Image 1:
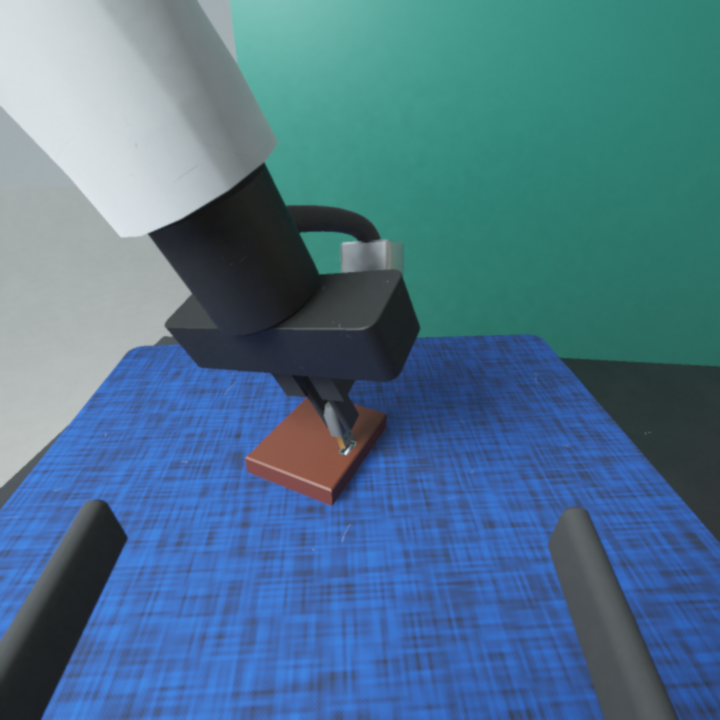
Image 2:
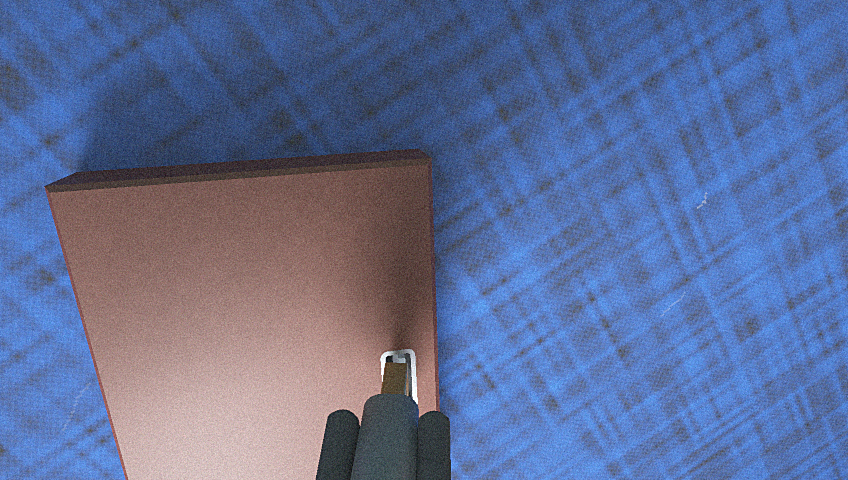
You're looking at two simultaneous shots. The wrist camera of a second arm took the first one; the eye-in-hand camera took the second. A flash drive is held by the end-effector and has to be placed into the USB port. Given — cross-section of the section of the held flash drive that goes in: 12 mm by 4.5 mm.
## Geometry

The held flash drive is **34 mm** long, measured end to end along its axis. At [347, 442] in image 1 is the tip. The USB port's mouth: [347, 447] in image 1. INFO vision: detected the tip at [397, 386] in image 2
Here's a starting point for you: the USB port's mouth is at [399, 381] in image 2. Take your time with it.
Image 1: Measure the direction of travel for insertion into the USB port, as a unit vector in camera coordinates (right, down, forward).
[0.01, 0.86, 0.51]
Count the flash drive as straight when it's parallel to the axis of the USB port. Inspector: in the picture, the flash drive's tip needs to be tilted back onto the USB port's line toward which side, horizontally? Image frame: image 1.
Left
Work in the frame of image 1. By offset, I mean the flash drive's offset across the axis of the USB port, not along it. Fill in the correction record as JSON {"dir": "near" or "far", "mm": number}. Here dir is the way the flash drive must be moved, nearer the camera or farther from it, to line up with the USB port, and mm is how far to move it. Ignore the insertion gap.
{"dir": "near", "mm": 1.4}
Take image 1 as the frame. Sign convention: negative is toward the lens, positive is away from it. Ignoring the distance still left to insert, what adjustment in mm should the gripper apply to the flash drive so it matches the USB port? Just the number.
-1.4
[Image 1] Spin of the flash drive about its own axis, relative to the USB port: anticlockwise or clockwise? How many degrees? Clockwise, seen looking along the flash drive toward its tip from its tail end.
clockwise, 1°
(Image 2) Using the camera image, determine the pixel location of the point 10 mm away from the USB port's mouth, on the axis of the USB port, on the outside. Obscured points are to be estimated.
[407, 410]
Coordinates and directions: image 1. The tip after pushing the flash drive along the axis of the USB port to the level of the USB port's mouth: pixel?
[347, 446]
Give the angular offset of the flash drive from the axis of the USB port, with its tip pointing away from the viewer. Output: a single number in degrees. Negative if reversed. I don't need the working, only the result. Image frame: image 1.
-2
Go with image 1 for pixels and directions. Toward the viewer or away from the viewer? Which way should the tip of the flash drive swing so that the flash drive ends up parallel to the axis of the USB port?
away
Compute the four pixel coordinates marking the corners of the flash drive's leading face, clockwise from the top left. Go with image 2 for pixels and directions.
[384, 361], [408, 362], [408, 410], [386, 410]
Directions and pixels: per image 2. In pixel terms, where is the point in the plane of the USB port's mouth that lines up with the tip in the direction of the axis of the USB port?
[394, 377]
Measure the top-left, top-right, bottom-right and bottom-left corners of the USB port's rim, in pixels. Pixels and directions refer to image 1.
[348, 440], [355, 442], [346, 454], [339, 452]
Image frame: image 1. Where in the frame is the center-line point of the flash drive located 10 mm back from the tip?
[343, 430]
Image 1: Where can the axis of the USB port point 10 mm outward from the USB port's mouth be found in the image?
[347, 435]
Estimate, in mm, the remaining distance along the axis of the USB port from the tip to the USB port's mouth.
3.4 mm
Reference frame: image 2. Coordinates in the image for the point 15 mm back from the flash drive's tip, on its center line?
[391, 444]
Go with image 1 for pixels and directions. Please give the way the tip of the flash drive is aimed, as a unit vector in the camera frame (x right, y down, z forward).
[0.25, 0.84, 0.48]
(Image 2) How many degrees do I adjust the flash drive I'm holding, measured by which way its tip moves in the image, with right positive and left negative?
-14°
